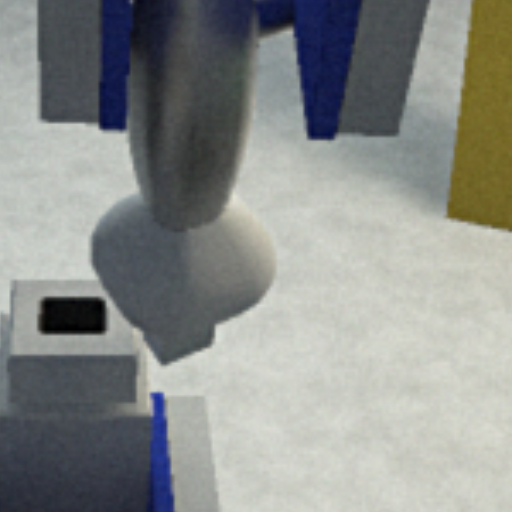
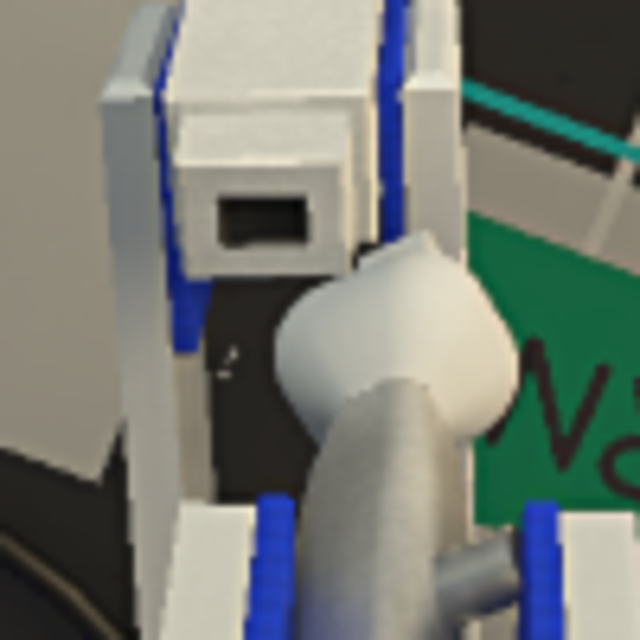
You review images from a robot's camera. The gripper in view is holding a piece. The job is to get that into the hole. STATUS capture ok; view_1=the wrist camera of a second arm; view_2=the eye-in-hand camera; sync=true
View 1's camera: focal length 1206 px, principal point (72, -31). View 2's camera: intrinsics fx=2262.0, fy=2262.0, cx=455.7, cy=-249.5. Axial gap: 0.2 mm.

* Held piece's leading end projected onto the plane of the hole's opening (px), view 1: (178, 344)

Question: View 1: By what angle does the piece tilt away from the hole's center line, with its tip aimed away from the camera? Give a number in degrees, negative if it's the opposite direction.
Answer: 0
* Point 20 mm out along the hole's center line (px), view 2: (237, 395)

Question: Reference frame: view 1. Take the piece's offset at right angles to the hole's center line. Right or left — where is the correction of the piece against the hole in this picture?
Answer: Left

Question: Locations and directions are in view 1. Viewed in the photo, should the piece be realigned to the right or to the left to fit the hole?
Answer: Left
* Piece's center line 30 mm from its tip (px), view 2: (382, 546)

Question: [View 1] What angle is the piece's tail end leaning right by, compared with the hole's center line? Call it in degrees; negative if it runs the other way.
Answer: -1

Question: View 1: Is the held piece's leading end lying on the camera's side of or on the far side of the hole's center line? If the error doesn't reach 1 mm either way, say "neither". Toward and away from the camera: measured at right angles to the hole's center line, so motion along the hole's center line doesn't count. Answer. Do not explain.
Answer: Camera's side

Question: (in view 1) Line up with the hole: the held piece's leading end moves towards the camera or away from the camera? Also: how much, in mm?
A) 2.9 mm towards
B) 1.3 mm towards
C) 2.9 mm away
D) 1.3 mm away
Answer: C
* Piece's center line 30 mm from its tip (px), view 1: (189, 97)
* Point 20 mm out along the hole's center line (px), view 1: (72, 161)
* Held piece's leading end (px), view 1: (178, 343)
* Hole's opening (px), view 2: (263, 221)
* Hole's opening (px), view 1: (72, 315)
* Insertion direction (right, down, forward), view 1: [0.00, 0.84, 0.54]
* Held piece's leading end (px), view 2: (403, 260)

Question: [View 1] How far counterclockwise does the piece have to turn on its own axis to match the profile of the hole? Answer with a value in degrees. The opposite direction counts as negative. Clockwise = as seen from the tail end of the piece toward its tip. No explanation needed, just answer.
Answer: -26

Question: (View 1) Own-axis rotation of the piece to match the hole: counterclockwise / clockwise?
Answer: Clockwise
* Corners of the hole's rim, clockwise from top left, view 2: (219, 199), (303, 197), (306, 242), (223, 244)
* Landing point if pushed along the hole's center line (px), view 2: (403, 259)
